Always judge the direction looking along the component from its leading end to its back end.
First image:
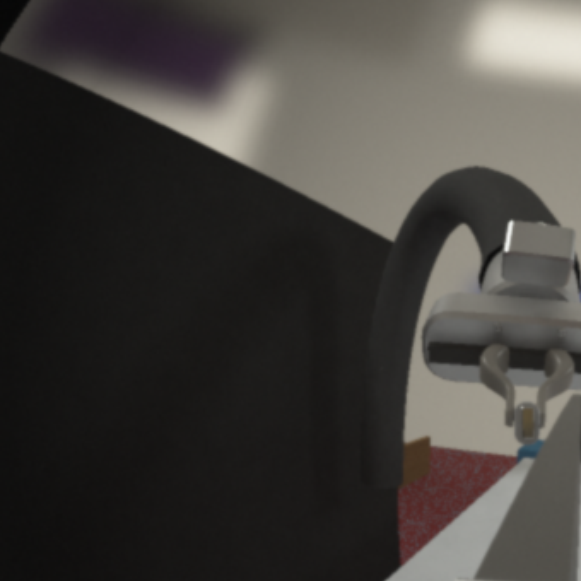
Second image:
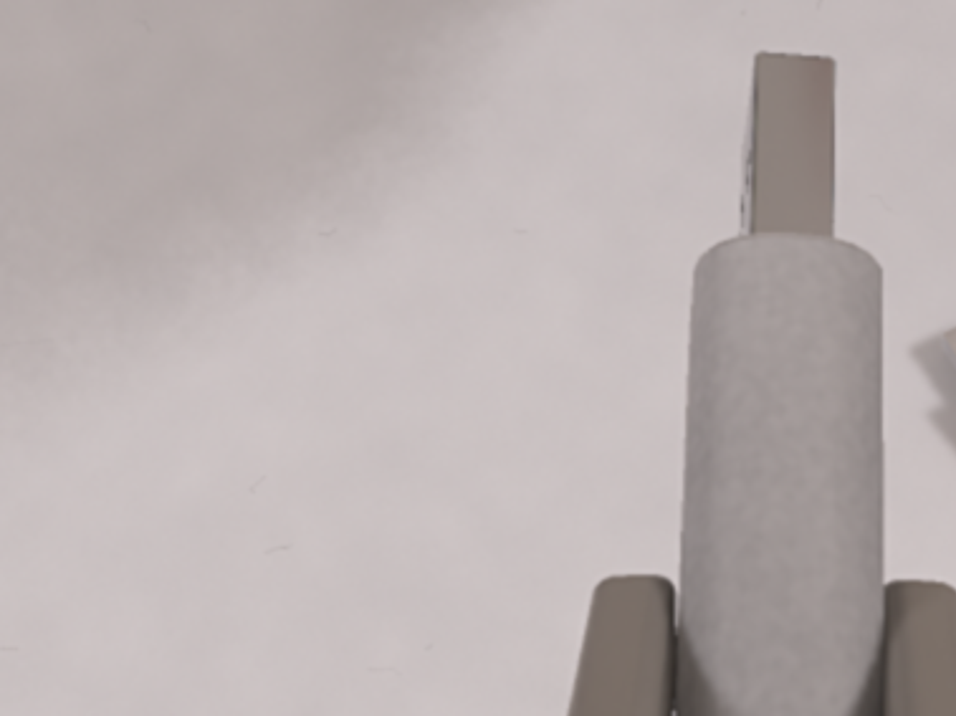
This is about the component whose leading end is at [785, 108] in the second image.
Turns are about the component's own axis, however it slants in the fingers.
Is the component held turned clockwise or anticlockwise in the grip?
anticlockwise
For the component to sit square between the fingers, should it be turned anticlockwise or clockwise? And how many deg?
4.9° clockwise
